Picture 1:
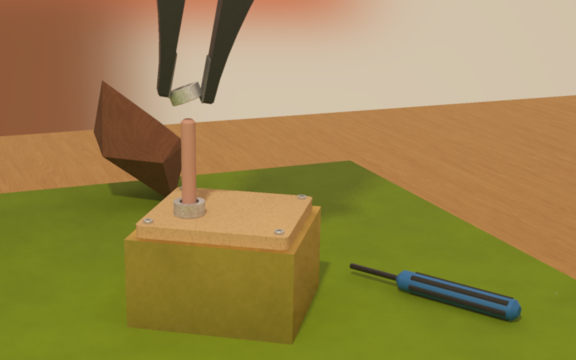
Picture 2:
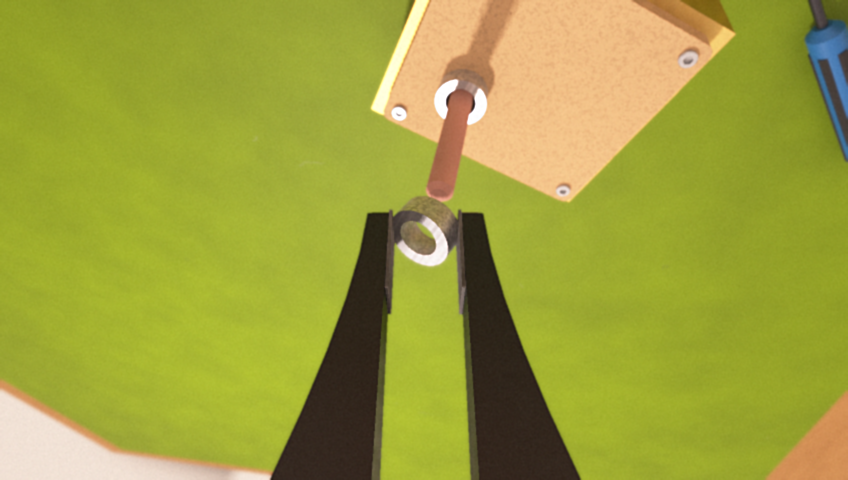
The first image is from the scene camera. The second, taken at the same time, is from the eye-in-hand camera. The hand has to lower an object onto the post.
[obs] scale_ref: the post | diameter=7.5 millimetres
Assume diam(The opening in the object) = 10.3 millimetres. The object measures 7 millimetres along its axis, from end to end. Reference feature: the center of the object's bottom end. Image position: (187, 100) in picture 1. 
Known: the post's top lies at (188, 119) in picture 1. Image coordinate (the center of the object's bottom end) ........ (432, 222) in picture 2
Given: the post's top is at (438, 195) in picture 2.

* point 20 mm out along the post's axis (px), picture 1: (187, 79)
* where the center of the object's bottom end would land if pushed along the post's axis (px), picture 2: (438, 196)
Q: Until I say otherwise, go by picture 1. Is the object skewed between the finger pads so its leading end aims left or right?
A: right
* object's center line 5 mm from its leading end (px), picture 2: (422, 233)
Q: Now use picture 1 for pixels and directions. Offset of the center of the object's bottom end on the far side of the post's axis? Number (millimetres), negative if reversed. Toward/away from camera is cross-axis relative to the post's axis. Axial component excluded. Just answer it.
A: -1
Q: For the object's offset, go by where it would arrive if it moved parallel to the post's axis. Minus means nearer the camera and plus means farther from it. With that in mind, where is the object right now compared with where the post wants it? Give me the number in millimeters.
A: -1 mm
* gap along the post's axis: 10 mm
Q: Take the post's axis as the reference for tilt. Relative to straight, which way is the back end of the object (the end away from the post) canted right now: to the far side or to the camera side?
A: Far side
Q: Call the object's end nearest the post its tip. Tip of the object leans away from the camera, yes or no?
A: No
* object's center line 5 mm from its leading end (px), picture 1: (184, 91)
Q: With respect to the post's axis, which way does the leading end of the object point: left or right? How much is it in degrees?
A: 20.7° right
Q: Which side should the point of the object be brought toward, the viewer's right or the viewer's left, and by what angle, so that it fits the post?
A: The viewer's left, 20.7°
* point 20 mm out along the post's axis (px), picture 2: (425, 251)
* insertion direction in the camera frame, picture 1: [-0.02, 0.96, 0.27]
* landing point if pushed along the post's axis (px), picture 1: (188, 119)
